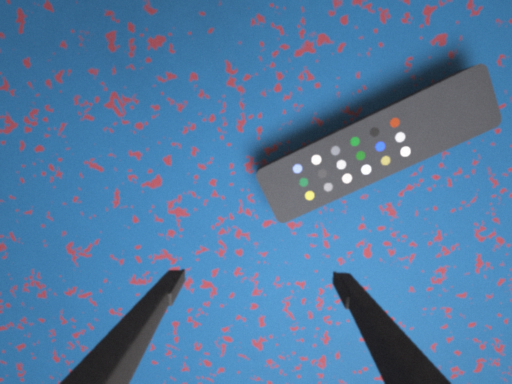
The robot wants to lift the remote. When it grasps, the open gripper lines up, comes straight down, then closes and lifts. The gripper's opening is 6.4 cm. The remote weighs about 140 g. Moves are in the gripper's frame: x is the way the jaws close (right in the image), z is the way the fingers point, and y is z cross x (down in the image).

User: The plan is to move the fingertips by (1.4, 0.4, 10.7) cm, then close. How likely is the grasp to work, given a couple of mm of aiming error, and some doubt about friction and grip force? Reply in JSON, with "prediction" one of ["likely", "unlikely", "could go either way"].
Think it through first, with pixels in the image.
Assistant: Open fingertips: (238, 214) and (313, 215)
Their height above the table: 1.1 cm
Way in: clear.
The fingers overlap it by 0.8 cm from their tips.
They only catch its edge, so the first finger pushes it aside.
Answer: {"prediction": "unlikely"}

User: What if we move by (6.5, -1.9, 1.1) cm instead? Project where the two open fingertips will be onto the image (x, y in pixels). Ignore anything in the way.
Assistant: (330, 226) and (471, 227)
